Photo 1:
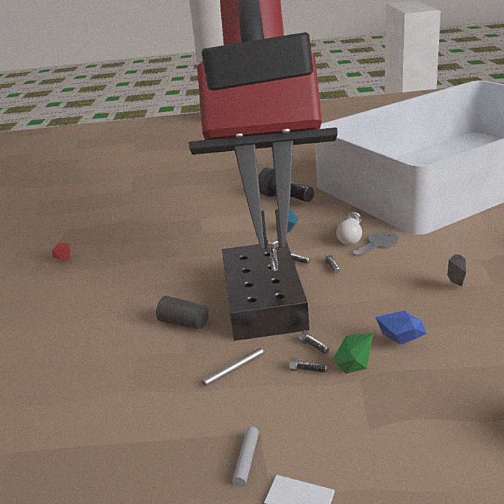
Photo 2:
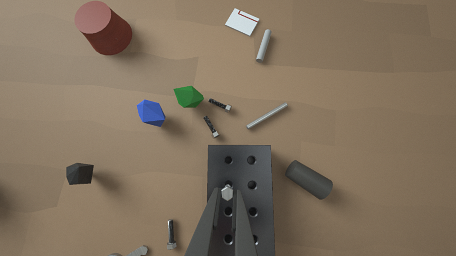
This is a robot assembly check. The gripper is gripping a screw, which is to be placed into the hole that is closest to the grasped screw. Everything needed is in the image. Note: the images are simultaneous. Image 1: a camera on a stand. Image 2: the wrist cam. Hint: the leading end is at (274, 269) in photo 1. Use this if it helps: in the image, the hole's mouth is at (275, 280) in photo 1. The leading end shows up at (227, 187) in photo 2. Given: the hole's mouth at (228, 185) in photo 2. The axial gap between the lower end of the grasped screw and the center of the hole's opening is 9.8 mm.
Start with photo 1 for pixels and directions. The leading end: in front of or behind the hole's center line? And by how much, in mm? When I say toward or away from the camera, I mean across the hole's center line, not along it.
Behind, 0.5 mm
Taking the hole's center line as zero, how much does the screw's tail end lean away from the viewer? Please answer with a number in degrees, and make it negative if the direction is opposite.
0.0
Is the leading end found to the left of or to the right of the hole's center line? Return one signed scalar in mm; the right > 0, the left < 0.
0.2
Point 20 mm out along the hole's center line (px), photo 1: (273, 257)
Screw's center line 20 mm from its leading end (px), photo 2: (227, 192)
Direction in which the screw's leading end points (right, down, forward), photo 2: [0.04, 0.17, 0.99]
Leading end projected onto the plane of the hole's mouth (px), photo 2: (228, 185)
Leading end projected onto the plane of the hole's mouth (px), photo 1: (275, 280)
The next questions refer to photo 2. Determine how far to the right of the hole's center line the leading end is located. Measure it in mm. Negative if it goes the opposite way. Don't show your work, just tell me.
-0.3
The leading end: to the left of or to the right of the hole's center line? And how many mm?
Left, 0.3 mm
